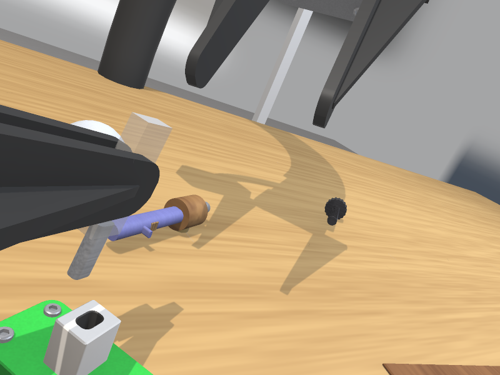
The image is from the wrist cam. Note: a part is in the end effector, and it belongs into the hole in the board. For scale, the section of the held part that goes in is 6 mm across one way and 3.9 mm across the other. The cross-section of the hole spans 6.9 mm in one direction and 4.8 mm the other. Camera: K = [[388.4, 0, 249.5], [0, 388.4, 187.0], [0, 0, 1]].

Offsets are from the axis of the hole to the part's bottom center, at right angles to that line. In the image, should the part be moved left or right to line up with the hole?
Right

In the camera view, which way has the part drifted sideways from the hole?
To the left

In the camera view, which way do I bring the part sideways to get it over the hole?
To the right

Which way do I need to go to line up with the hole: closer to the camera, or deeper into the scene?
Closer to the camera.

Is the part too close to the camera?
No.

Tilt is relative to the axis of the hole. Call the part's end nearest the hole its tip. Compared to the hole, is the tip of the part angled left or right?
Left.

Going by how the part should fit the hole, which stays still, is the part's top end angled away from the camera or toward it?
The top end is angled 5 degrees away from the camera.

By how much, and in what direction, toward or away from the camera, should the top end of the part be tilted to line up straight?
5° toward the camera

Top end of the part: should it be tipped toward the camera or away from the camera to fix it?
toward
